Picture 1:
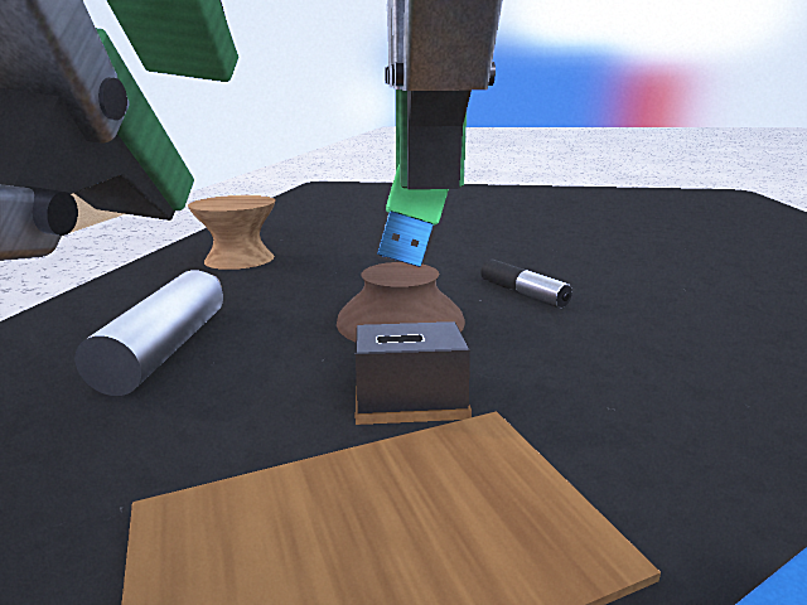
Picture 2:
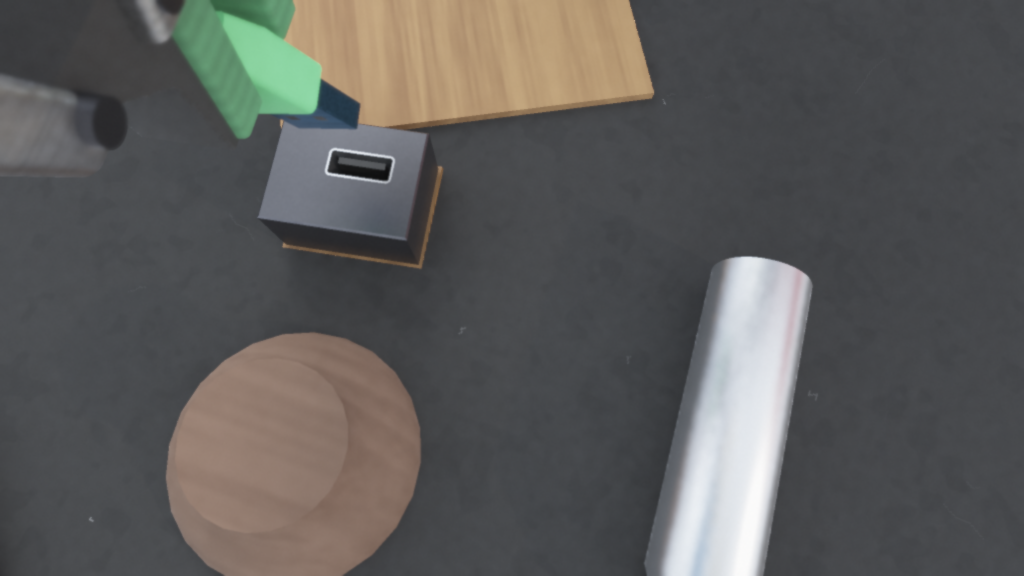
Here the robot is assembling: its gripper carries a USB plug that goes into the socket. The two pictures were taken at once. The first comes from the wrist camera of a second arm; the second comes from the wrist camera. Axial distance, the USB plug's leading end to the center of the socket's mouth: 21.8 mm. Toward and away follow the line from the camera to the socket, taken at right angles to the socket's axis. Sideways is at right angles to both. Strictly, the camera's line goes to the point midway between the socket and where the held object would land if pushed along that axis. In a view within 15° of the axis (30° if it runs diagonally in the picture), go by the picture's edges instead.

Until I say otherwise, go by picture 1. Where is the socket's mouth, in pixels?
(400, 338)
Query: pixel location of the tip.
(398, 260)
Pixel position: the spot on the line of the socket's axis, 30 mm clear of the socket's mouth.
(398, 231)
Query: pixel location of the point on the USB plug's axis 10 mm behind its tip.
(409, 224)
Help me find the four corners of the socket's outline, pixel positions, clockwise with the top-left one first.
(377, 336), (421, 334), (423, 341), (377, 343)
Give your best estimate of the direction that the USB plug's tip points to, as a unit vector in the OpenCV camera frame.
[-0.28, 0.96, 0.05]
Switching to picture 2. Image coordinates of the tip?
(329, 116)
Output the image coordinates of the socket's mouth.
(360, 165)
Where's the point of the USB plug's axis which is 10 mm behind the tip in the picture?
(290, 94)
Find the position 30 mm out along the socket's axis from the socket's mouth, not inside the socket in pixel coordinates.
(316, 83)
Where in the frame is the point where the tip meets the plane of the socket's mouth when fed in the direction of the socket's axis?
(359, 170)
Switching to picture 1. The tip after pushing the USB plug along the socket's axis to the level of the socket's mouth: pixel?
(399, 337)
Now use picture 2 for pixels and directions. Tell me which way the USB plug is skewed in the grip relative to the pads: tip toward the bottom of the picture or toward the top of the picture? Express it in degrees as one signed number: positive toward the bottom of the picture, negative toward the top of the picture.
-18
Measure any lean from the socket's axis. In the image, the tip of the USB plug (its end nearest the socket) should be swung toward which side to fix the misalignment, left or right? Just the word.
left
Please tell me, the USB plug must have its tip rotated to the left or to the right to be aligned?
To the left.
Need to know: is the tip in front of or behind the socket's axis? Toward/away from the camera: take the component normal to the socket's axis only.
In front
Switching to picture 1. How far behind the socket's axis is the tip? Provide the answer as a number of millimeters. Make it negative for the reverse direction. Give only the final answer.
1.1
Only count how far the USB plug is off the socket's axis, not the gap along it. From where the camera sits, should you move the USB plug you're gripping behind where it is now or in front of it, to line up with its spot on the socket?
In front
